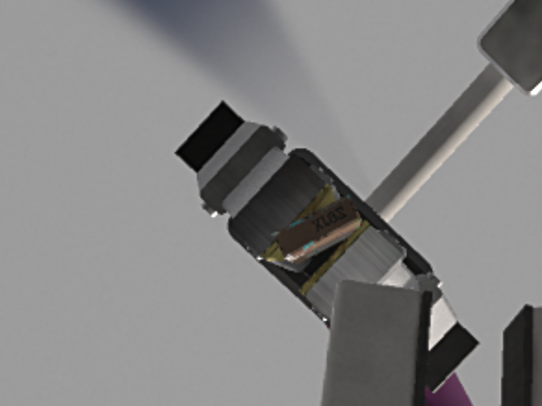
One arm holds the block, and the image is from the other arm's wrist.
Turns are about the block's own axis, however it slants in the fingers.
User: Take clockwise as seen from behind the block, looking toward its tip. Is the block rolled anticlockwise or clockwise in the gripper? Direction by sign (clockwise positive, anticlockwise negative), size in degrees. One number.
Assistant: -19
